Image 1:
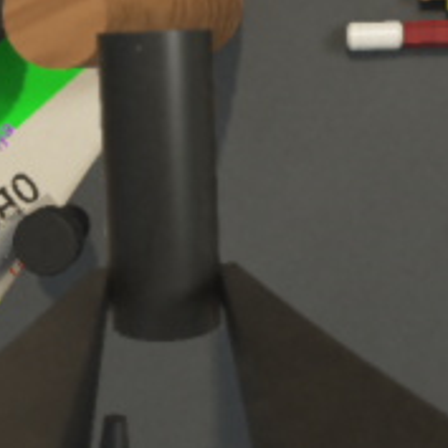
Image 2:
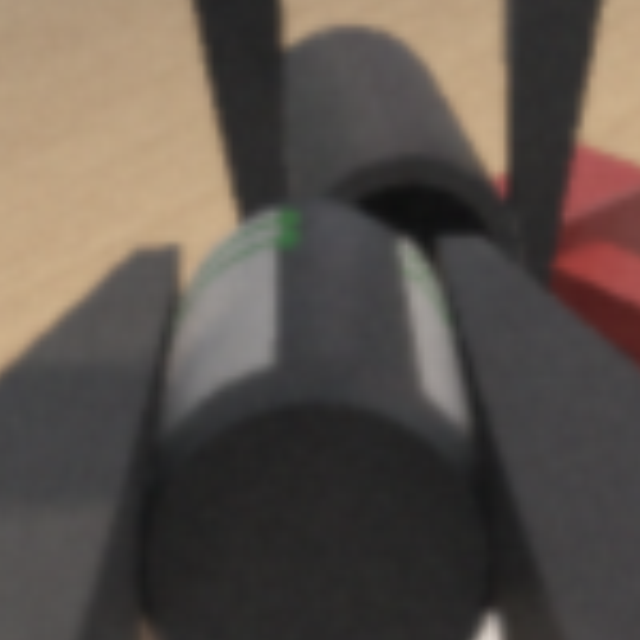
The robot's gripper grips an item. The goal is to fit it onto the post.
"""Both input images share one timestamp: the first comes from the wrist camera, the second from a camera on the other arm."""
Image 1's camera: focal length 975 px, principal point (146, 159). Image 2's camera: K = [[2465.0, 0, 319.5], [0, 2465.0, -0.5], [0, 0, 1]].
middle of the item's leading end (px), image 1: (165, 324)
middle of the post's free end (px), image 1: (115, 418)
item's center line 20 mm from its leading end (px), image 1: (160, 188)
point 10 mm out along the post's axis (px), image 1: (117, 348)
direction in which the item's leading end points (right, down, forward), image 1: [0.04, 0.99, 0.14]
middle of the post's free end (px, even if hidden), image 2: (309, 242)
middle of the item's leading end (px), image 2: (408, 269)
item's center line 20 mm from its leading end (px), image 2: (376, 189)
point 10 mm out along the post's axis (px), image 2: (308, 205)
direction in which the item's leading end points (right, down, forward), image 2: [0.09, 0.20, -0.98]
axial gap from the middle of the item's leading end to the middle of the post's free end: 12.4 mm
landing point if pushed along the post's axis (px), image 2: (417, 320)
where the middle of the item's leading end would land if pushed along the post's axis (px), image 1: (162, 407)

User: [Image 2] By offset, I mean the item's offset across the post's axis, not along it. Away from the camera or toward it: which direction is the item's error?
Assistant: Away from the camera.

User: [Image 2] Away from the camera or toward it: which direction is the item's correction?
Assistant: Toward the camera.

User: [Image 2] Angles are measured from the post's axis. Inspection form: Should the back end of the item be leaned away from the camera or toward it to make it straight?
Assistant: The back end should be leaned 4° away from the camera.

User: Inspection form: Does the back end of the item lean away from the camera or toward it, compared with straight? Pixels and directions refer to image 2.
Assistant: The back end leans 4° toward the camera.

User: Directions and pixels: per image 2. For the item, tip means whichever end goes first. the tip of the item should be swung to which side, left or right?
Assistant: left
